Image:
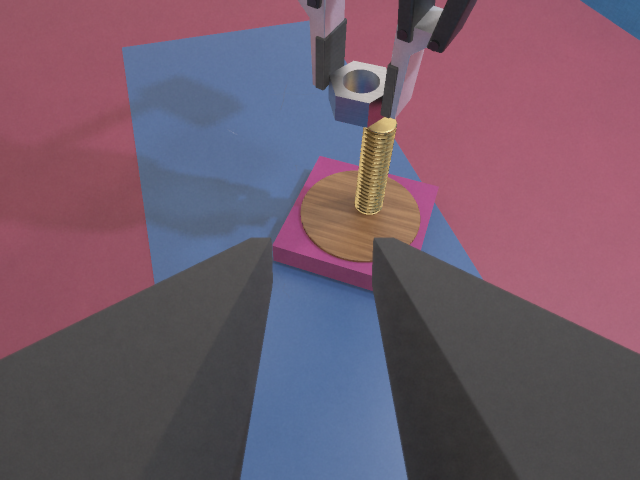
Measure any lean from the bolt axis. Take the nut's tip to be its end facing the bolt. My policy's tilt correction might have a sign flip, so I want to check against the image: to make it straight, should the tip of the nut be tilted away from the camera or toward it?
The tip should be tilted toward the camera.
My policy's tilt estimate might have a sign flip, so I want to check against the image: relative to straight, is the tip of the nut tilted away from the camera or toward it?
The tip is tilted away from the camera.
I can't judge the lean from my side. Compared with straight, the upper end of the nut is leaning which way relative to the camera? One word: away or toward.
toward
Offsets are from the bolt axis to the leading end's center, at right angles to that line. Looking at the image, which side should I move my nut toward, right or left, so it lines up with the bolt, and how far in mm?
Right, 13 mm
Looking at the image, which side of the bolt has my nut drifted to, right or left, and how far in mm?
Left, 13 mm
